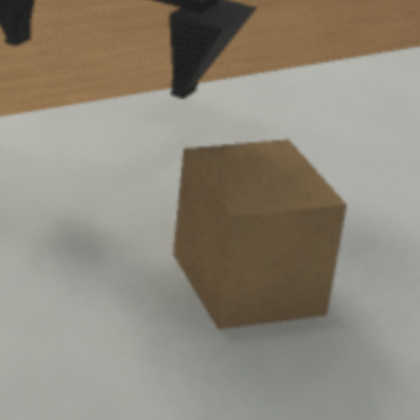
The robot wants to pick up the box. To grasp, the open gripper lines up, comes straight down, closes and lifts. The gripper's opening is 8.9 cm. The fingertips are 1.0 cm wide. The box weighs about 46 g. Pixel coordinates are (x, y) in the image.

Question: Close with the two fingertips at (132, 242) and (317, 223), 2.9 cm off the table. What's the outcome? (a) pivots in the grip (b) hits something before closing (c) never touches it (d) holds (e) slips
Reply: d
